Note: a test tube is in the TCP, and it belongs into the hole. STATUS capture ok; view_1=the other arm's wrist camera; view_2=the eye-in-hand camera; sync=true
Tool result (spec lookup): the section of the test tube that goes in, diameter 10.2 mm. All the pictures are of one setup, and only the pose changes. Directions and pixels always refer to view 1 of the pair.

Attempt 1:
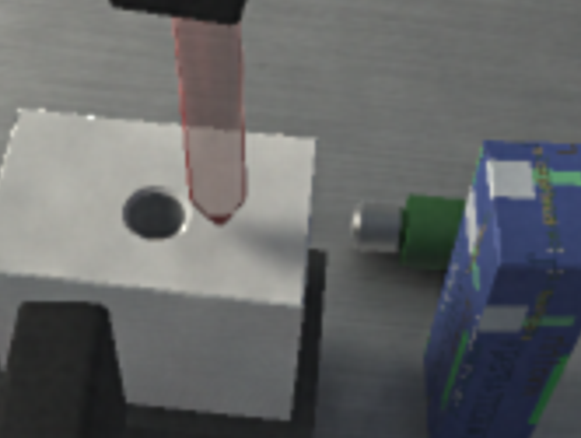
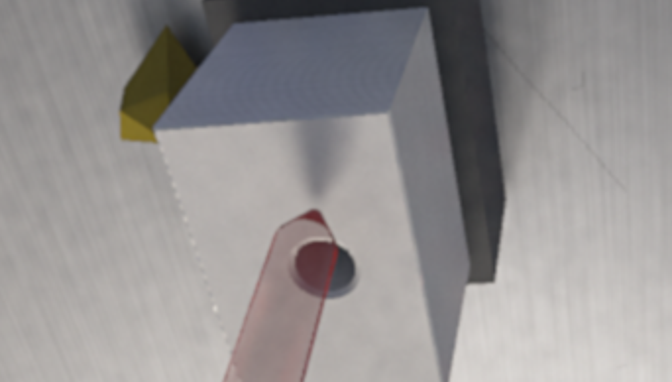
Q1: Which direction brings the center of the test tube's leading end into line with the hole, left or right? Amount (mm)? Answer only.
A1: left, 11.6 mm
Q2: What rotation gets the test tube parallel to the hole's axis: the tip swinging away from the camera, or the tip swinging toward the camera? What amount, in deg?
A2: toward, 2.2°
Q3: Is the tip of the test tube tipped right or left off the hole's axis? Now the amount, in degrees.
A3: right, 2.6°
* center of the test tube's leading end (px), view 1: (219, 220)
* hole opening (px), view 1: (156, 213)
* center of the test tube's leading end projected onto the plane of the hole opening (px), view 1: (219, 226)
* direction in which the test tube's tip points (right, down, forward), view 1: [-0.03, 0.66, 0.75]

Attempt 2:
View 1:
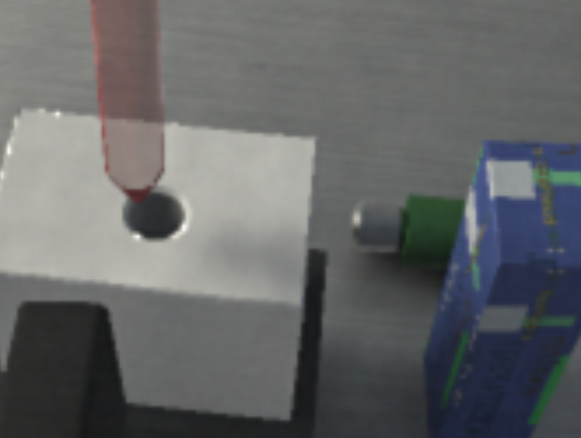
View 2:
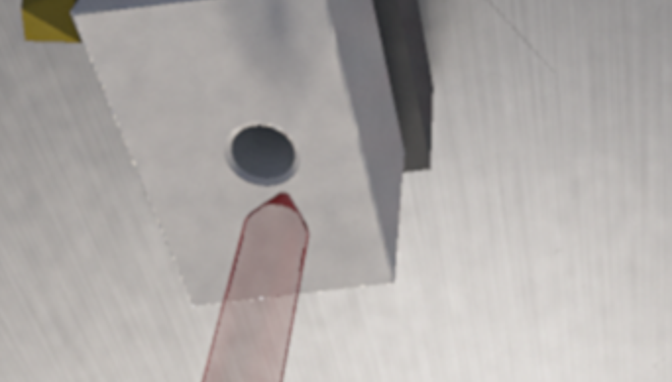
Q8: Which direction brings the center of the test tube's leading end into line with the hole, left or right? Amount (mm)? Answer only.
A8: right, 3.3 mm
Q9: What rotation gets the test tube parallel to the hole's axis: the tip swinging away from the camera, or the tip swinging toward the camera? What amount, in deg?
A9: 0.0°
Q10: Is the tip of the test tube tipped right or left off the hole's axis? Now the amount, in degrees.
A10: 0.0°
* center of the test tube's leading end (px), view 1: (137, 198)
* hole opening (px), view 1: (156, 213)
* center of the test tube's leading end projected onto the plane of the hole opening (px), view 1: (139, 230)
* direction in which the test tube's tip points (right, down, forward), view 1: [-0.07, 0.69, 0.72]

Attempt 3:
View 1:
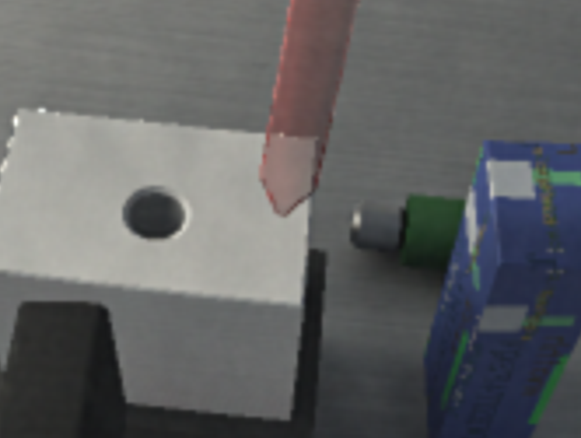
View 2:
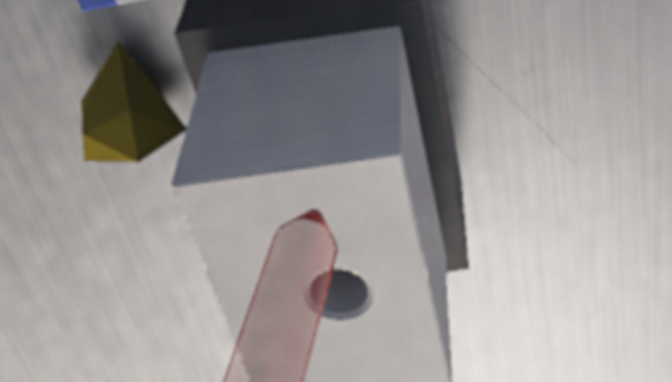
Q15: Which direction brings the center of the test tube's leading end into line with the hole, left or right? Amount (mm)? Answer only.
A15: left, 22.8 mm
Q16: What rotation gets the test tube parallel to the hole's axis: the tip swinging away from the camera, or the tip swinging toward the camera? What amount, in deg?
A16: away, 4.8°
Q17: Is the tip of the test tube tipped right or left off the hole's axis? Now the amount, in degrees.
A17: left, 4.9°
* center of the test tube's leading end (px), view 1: (282, 211)
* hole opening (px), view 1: (156, 213)
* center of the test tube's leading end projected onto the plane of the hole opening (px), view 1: (280, 232)
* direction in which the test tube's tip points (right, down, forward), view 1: [-0.15, 0.74, 0.65]

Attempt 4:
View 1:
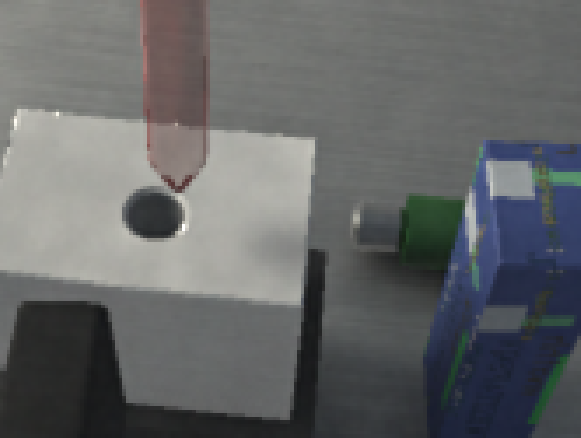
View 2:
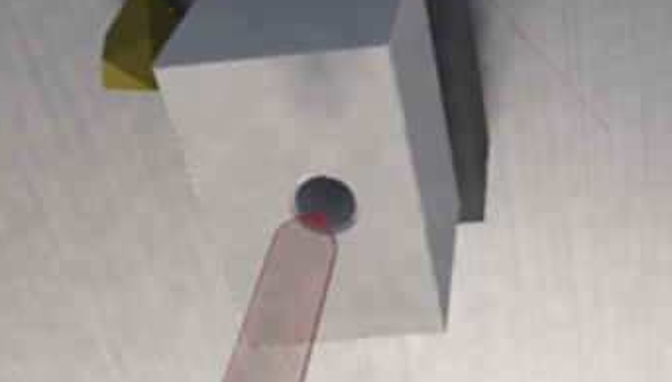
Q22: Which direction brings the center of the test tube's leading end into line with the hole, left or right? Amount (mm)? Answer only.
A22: left, 4.2 mm
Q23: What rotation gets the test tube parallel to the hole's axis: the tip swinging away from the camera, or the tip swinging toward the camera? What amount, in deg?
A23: 0.0°
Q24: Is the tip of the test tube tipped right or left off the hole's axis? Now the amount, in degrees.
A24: 0.0°
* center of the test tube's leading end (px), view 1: (178, 186)
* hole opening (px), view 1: (156, 213)
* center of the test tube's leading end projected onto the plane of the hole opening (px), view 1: (179, 219)
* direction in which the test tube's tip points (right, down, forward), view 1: [-0.07, 0.69, 0.72]
